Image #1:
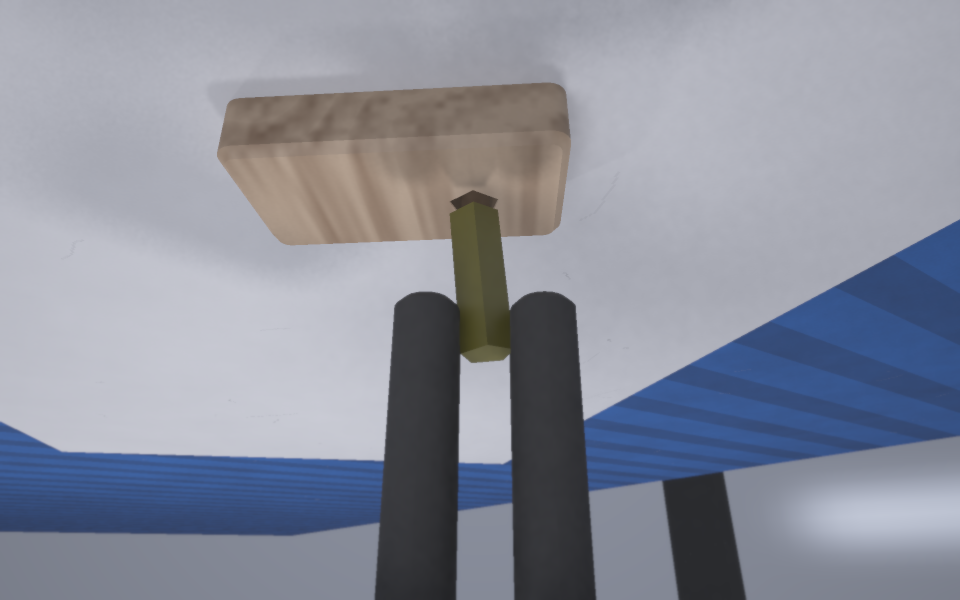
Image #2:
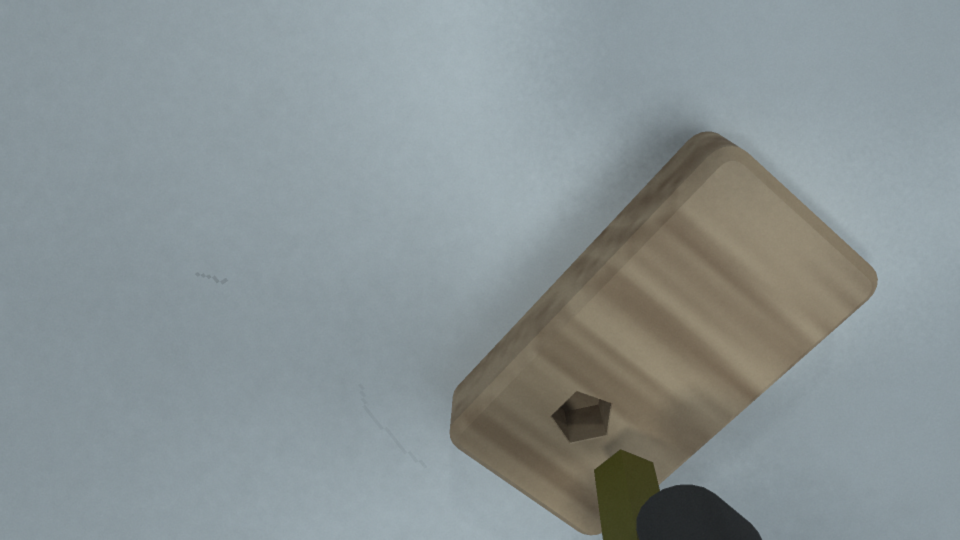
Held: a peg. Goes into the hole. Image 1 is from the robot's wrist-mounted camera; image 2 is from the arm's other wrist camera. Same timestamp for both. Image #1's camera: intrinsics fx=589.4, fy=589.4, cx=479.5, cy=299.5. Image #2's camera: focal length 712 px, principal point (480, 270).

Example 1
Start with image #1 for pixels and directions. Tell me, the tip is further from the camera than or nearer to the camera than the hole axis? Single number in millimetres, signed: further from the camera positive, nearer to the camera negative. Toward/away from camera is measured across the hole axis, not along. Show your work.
Image #1: tip at (473, 215), hole at (474, 205)
Image #2: tip at (624, 473), hole at (583, 418)
Let g be the gap along the axis, d the offset away from image #1's camera, and s the offset to the right in image #1
s ≈ -0.2 mm
In image #1 it looks 2.1 mm out along the axis: 0.83 g + 0.55 d = 2.1
In image #2 it looks 9.8 mm out along the axis: 0.56 g - 0.69 d + 0.46 s = 9.8
Solving: g = 7.8 mm, d = -8.0 mm
Answer: -8.0
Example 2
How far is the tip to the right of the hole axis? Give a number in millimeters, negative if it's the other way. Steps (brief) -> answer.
Tip at (473, 215), hole at (474, 205)
Gap along the axis ≈ 7.9 mm
Pushed straight in, it lands at (473, 183)
Its miss has a component of 0.8 px to the left
Scale that way ≈ 4.73 px/mm
Offset = 0.8 / 4.73 = 0.2 mm
Answer: -0.2
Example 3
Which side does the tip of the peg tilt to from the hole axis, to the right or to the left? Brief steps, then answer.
Tip at (473, 215)
20 mm back along its center line: (482, 307)
If it were straight, that would be at (475, 307)
The difference has a component of 7.7 px to the right
At about 5.39 px/mm, that's 7.7 / 5.39 = 1.4 mm
Its back end leans asin(1.4 / 20) = 4° that way, so its tip points to the left
Answer: Left
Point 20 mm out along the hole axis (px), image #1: (475, 288)
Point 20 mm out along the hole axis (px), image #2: (600, 496)
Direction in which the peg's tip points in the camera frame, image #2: [0.06, -0.42, 0.91]
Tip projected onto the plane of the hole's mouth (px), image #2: (616, 444)
